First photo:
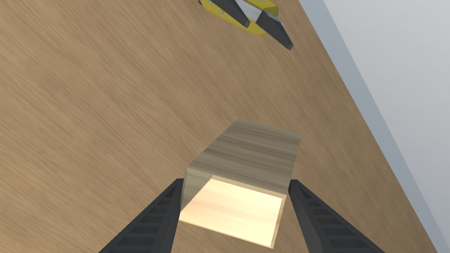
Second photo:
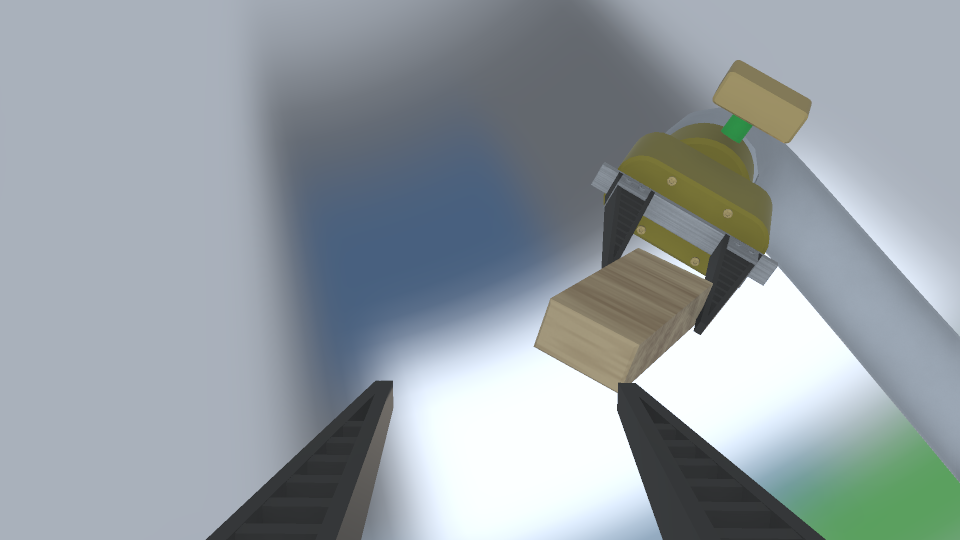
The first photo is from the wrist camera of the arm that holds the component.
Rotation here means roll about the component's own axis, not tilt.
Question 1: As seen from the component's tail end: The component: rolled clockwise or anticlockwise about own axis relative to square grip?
Clockwise
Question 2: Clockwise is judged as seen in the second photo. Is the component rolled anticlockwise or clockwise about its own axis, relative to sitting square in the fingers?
Anticlockwise
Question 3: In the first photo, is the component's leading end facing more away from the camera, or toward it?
Away
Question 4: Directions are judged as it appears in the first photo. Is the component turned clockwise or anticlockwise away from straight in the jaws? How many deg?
Clockwise, 11 degrees
